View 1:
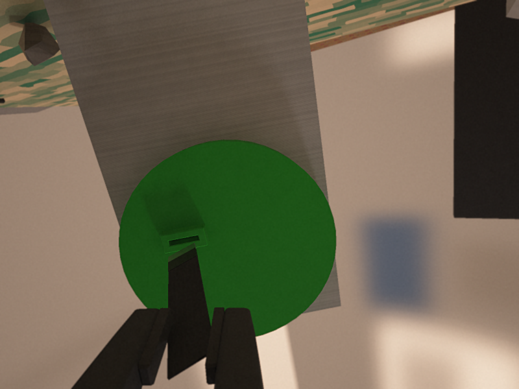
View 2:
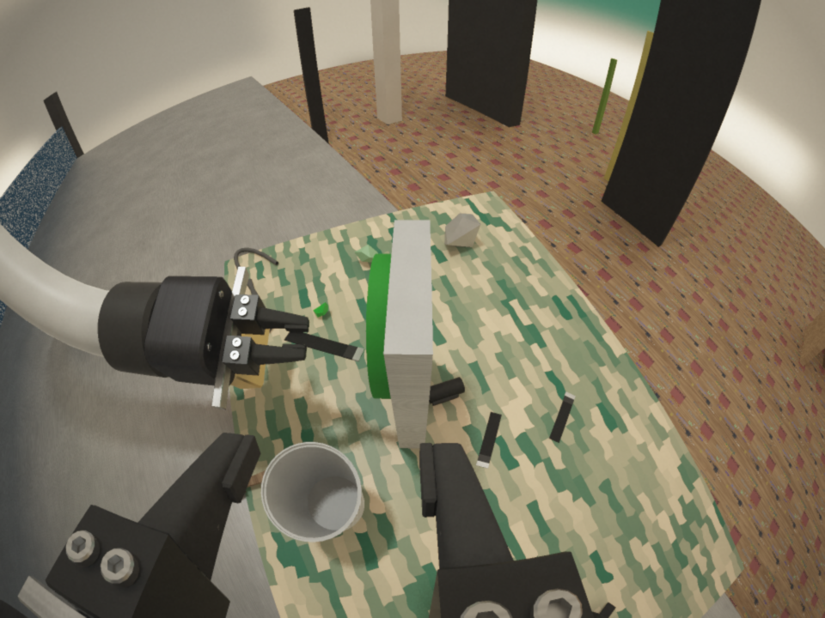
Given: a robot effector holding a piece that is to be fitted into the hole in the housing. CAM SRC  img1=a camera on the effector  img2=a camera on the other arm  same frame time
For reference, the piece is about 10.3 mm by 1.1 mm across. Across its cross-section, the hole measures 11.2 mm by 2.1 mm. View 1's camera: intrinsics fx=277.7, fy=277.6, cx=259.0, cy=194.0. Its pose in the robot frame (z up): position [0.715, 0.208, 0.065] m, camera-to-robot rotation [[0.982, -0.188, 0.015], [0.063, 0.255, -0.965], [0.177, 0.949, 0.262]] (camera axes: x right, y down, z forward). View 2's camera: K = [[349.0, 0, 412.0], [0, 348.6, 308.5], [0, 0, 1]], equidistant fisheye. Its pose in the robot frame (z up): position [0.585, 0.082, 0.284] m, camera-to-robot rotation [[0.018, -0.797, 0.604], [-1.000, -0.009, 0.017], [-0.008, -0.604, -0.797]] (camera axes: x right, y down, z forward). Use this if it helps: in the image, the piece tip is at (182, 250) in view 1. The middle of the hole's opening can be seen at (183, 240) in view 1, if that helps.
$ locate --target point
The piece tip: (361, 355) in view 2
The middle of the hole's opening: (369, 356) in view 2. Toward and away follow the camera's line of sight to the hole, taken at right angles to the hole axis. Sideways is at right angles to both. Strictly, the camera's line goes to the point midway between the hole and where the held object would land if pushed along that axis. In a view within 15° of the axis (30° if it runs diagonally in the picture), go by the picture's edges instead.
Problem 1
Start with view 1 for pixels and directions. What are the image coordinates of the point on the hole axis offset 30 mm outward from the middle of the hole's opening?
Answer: (161, 286)
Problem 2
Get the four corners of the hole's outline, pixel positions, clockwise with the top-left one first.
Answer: (168, 241), (197, 235), (199, 240), (169, 246)
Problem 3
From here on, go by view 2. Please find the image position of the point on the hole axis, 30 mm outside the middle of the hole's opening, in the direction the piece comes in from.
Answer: (320, 355)
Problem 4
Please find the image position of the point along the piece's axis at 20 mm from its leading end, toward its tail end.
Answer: (330, 346)
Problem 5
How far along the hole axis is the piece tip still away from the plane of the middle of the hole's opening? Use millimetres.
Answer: 4.6 mm
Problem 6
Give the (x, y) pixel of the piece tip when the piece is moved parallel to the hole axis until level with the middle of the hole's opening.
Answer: (369, 355)
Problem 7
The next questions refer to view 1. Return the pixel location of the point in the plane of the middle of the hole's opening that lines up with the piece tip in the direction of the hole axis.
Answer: (184, 245)
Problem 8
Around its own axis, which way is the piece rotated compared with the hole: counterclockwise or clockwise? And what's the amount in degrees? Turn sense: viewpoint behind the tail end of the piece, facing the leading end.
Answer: 14 degrees counterclockwise
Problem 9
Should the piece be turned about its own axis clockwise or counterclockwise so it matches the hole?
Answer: Clockwise
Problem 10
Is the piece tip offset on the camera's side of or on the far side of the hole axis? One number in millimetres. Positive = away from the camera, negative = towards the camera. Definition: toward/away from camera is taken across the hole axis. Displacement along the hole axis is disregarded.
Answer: 1.6
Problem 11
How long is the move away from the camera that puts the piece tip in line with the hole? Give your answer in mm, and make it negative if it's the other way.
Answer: -1.6
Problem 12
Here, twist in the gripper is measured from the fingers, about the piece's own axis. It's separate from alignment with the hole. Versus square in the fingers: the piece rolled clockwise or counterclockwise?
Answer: Counterclockwise
